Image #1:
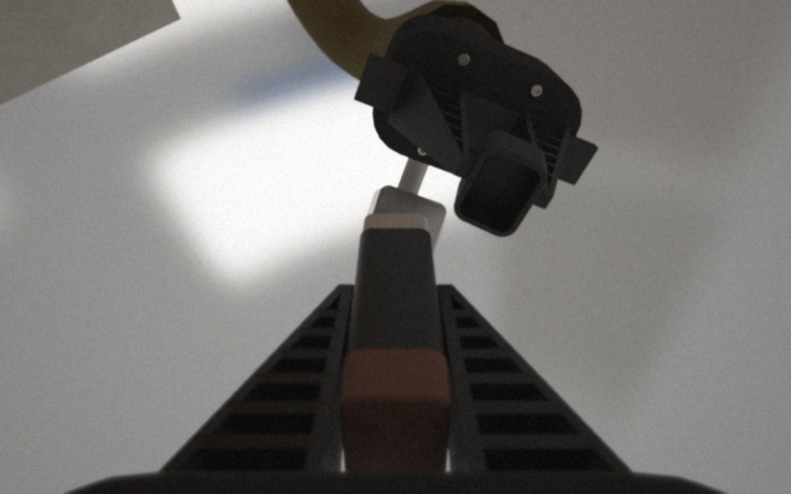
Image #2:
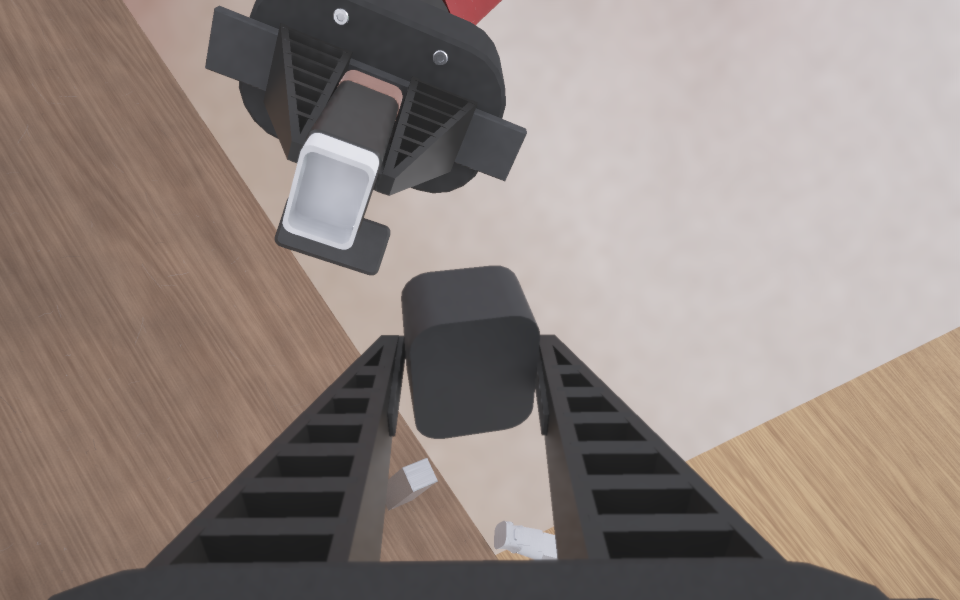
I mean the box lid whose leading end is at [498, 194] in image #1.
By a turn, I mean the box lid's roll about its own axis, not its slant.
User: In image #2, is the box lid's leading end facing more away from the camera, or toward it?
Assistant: Away
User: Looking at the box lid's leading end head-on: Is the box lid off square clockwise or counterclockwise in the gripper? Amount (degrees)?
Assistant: 0 degrees
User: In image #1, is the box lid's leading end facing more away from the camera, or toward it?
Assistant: Toward
